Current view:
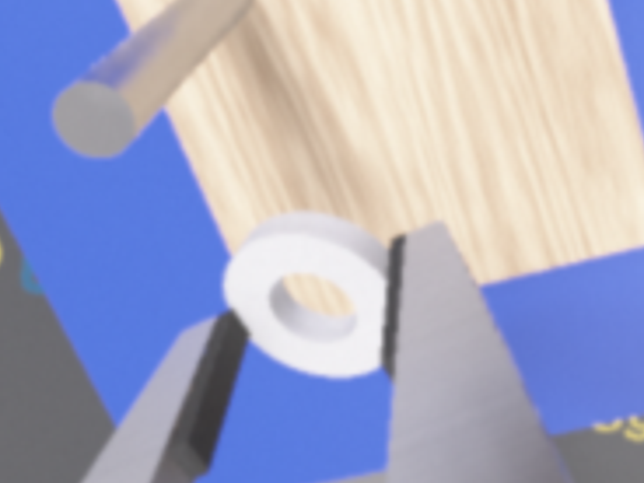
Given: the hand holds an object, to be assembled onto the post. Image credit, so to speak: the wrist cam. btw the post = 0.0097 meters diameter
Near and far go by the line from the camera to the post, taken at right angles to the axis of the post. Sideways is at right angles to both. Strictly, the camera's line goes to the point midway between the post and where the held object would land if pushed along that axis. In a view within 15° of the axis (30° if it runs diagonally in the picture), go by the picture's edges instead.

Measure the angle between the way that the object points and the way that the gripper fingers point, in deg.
16°
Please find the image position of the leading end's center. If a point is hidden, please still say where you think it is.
[325, 282]
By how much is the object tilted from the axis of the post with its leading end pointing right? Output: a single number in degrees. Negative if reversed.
4
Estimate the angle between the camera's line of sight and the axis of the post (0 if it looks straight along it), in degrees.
34°
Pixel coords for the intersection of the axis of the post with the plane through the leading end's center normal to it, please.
[67, 146]
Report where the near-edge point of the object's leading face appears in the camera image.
[365, 228]
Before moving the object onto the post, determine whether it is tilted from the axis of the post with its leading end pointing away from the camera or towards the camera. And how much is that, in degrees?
towards, 13°
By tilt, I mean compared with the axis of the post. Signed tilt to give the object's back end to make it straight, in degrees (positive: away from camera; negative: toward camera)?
-13°
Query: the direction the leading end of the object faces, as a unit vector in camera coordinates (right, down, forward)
[0.21, -0.47, 0.86]
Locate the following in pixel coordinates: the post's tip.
[94, 120]
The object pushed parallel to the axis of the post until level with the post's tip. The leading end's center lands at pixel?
[335, 249]
